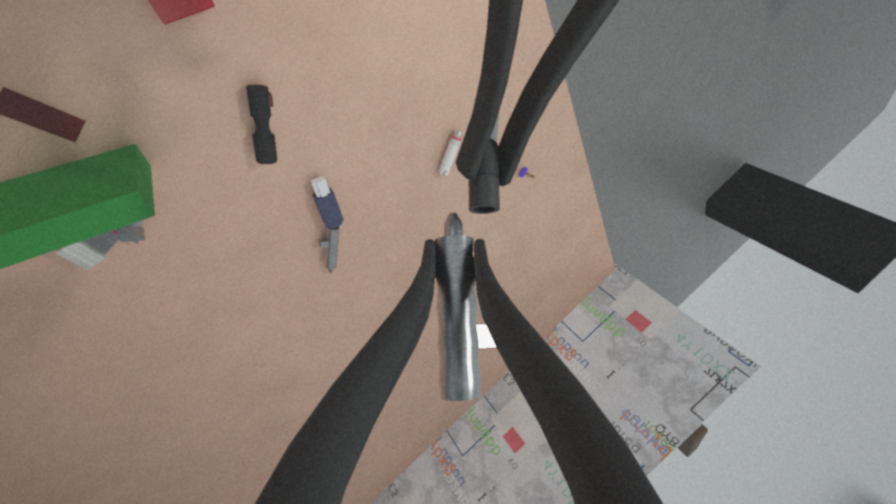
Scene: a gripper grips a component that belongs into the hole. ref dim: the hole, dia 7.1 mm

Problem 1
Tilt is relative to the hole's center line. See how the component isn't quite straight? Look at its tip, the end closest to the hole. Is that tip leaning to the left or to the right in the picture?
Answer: Left
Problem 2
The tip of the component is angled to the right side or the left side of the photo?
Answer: It is angled to the left side.
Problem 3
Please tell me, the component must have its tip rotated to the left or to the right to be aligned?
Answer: To the right.
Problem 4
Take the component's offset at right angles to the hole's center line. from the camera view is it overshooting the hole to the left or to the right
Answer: to the left
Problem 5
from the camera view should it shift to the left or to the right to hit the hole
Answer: to the right
